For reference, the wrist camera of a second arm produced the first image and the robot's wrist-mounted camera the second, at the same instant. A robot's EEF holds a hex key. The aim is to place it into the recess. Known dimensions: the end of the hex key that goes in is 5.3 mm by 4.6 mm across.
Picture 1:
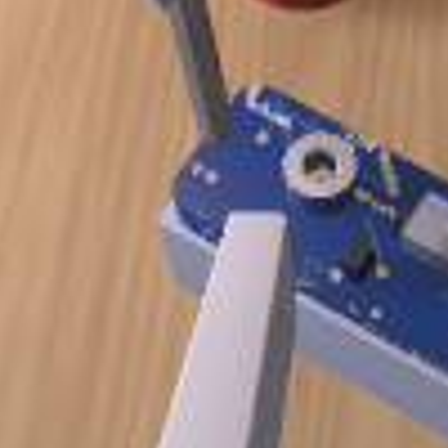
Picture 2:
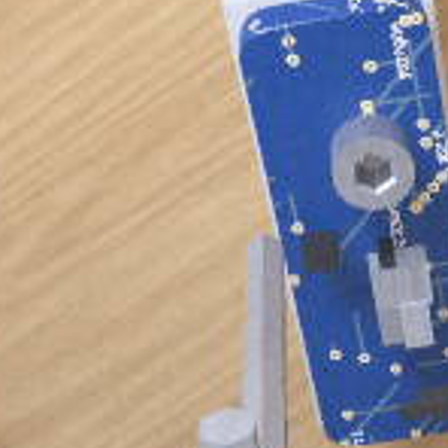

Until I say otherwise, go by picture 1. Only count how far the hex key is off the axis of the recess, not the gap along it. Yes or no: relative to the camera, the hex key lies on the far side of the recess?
No
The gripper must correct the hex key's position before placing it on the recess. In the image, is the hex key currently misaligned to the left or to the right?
To the left
